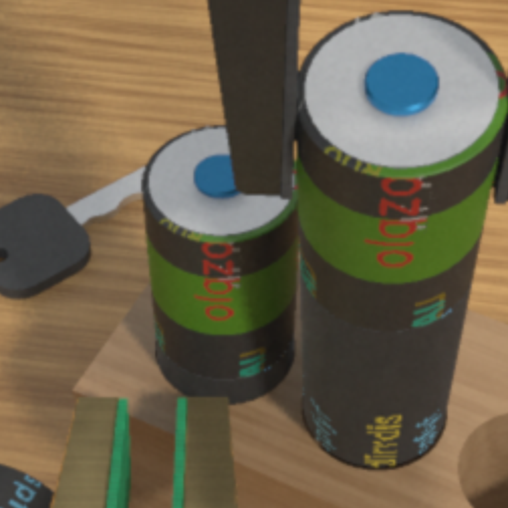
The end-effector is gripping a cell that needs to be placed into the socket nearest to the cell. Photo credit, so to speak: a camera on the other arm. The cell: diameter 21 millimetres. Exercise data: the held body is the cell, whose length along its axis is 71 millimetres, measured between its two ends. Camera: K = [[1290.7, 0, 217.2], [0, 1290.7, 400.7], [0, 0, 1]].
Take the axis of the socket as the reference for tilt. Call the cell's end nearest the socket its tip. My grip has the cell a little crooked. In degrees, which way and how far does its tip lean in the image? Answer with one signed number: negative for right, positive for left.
-2°

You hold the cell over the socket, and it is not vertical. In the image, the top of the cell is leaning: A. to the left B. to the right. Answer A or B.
A

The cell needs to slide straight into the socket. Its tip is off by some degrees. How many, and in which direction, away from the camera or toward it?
8 degrees, away from the camera.

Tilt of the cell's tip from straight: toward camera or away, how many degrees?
Away, 8°

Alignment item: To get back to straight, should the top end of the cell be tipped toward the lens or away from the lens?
The top end should be tipped 8° away from the lens.
